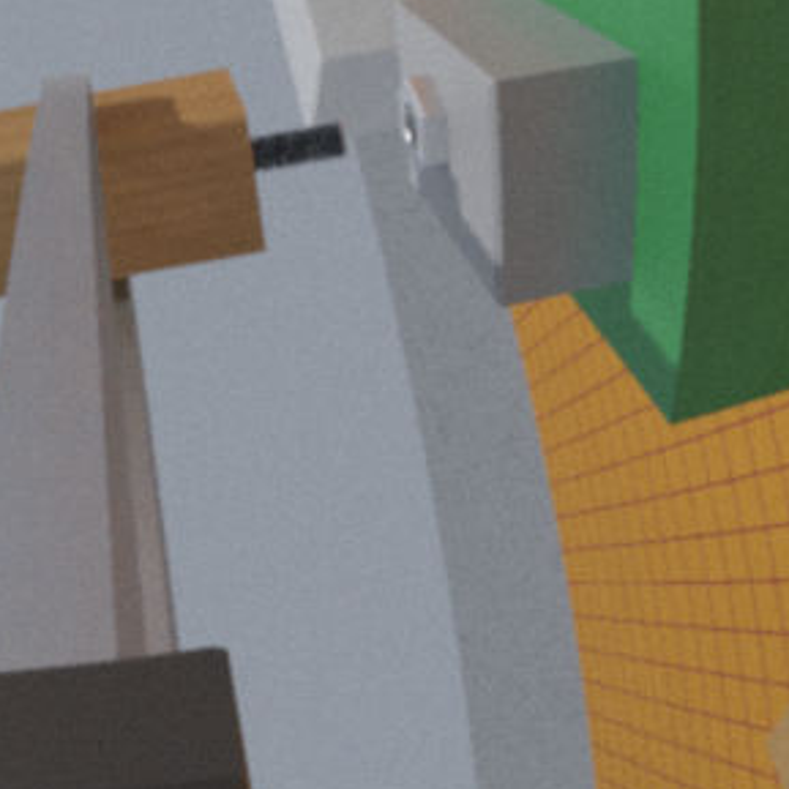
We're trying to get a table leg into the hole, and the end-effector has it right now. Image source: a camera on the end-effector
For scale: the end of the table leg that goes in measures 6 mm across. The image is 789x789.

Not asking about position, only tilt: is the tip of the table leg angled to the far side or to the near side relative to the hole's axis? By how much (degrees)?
0.0 degrees
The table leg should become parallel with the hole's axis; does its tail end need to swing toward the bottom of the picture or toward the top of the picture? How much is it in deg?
0.0 degrees
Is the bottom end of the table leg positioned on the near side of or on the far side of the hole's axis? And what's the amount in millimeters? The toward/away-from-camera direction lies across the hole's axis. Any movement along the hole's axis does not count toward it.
0 mm
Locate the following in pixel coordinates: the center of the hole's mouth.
(410, 126)
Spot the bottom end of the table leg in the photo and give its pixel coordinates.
(342, 139)
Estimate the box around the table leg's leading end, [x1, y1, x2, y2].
[337, 120, 346, 157]
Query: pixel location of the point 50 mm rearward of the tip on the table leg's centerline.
(20, 197)
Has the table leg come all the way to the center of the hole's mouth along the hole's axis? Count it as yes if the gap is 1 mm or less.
No
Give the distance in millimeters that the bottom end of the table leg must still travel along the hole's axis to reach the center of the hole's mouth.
11 mm
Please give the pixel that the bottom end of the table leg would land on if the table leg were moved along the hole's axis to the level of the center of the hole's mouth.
(410, 126)
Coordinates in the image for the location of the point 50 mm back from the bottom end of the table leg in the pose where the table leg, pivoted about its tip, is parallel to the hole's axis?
(20, 197)
